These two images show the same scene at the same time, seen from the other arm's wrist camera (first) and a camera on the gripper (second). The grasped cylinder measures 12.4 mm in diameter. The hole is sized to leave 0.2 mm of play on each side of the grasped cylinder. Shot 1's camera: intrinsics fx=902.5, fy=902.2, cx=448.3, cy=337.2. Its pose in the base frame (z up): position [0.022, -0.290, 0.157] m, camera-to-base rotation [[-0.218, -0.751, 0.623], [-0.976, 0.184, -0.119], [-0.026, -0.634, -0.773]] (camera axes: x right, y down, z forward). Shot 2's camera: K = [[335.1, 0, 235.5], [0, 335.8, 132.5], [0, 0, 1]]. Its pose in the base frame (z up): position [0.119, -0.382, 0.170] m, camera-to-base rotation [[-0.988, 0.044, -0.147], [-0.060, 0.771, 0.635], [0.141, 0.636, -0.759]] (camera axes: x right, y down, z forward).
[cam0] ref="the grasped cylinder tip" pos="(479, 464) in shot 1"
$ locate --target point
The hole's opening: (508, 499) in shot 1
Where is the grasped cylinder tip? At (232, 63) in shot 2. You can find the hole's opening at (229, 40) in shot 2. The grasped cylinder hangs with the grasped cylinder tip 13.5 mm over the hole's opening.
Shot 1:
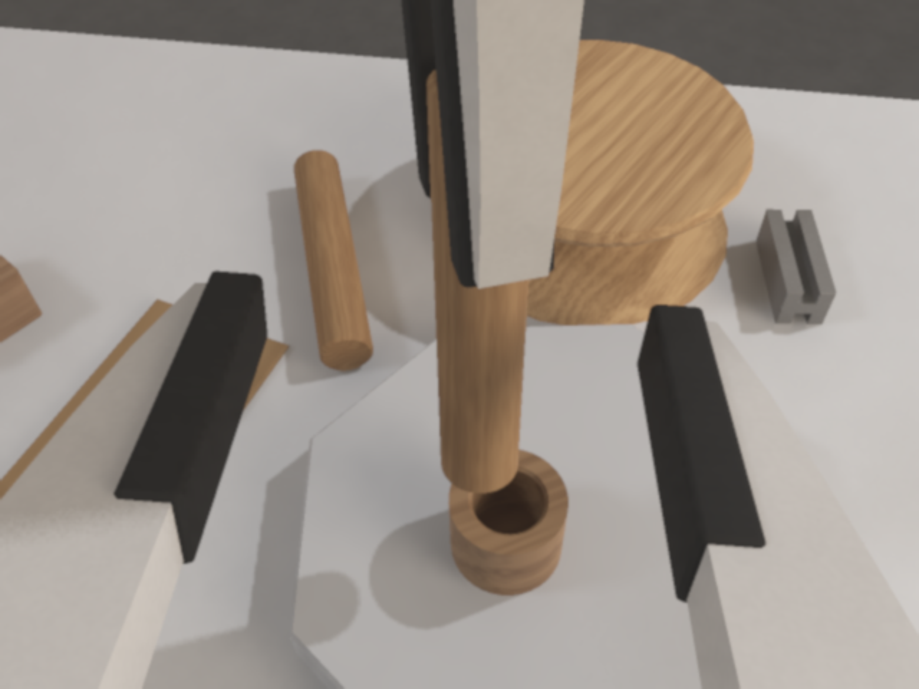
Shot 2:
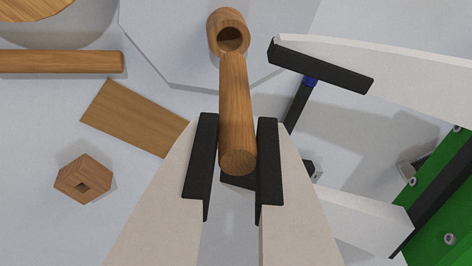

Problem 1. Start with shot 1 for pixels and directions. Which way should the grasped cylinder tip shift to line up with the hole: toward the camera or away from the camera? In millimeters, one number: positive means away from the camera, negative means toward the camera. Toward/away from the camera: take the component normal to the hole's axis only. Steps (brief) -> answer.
Shot 1: tip at (479, 464), hole at (508, 499)
Shot 2: tip at (232, 63), hole at (229, 40)
Let g be the gap along the axis, d the offset away from shot 1's camera, and s the offset to the right in shot 1
s ≈ -5.0 mm
In shot 1 it looks 5.2 mm out along the axis: 0.49 g + 0.87 d + 0.03 s = 5.2
In shot 2 it looks 10.2 mm out along the axis: 0.43 g - 0.51 d - 0.75 s = 10.2
Solving: g = 13.4 mm, d = -1.4 mm
Answer: 1.4
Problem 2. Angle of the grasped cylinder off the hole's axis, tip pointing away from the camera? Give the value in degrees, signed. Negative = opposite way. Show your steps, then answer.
If it were straight, the grasped cylinder would be seen about 31° from end-on
It's seen about 38° from end-on
Its back end leans 38 - 31 = 7° away from the camera, so its tip points toward the camera
Answer: -7
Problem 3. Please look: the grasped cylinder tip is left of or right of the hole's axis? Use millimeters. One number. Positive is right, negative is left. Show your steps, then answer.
Tip at (479, 464), hole at (508, 499)
Gap along the axis ≈ 13.5 mm
Pushed straight in, it lands at (479, 505)
Its miss has a component of 28.9 px left
Scale that way ≈ 5.78 px/mm
Offset = 28.9 / 5.78 = 5.0 mm
Answer: -5.0
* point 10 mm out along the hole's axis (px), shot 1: (509, 469)
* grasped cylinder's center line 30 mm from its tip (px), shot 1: (480, 329)
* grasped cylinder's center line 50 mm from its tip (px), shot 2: (236, 127)
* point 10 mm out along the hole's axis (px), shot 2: (232, 49)
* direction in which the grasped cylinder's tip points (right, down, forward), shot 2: [-0.03, -0.61, 0.79]
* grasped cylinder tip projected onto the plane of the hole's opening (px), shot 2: (229, 50)
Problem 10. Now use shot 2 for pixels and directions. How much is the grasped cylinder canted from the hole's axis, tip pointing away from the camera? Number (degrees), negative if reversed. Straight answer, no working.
4
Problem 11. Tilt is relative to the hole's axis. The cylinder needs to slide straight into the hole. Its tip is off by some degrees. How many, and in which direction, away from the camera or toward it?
4 degrees, away from the camera.
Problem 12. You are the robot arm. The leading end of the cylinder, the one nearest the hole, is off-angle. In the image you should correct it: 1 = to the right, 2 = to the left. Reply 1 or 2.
2
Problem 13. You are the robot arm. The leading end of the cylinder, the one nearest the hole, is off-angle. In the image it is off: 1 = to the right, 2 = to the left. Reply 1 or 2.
1
